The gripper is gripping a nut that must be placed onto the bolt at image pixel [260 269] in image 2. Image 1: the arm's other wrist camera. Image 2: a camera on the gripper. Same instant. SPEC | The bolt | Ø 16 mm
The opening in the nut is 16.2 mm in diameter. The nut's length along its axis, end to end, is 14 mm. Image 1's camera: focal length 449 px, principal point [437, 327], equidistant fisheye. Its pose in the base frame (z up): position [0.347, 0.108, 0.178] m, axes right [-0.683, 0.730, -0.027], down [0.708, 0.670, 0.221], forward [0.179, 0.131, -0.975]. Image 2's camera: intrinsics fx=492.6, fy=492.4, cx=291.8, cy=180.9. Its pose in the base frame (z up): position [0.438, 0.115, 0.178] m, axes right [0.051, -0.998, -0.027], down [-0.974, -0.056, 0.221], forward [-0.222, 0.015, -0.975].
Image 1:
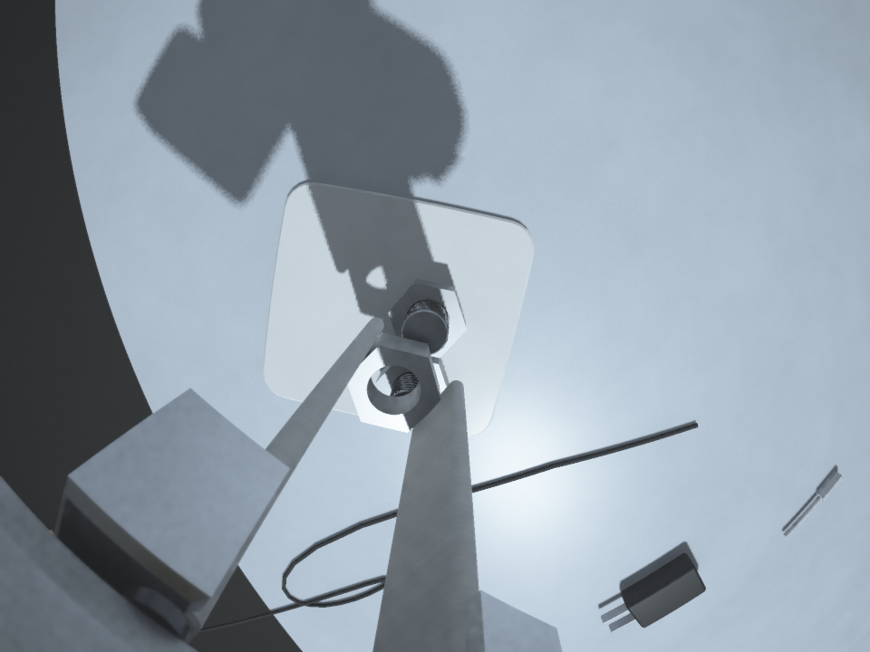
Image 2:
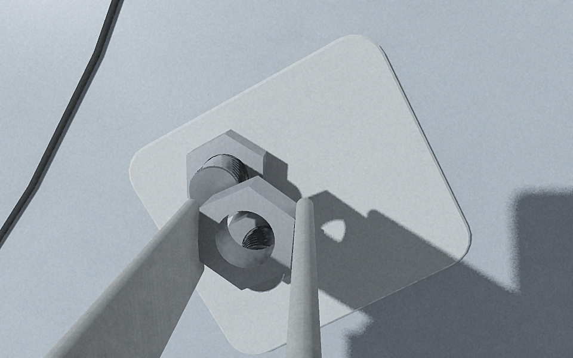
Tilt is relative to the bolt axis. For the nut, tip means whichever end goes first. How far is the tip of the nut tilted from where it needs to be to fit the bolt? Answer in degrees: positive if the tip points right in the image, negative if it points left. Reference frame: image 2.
+4.7°

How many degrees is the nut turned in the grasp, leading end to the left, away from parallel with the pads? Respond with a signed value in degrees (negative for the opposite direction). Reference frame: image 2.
-5.0

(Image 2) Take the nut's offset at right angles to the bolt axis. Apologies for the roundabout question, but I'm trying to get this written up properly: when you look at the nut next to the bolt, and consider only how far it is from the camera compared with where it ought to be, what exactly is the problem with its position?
It's too close to the camera
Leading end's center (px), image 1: [395, 374]
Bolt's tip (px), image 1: [424, 333]
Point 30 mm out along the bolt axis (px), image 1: [418, 360]
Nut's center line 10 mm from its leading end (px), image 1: [394, 386]
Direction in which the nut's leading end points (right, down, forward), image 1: [-0.05, -0.27, 0.96]
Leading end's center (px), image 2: [254, 223]
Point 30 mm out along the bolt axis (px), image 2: [249, 317]
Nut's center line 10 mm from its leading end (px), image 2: [247, 235]
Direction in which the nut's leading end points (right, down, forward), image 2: [0.11, -0.23, 0.97]
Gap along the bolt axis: 0.4 cm
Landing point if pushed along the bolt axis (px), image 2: [255, 220]
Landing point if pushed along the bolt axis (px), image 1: [396, 370]

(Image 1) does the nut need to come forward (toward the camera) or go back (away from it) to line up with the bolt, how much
forward, 15 mm

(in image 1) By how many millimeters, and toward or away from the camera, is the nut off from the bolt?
15 mm away from the camera.

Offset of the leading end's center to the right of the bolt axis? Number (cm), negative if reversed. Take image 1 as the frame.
-0.5

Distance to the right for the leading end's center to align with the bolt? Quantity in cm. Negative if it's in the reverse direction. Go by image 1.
0.5
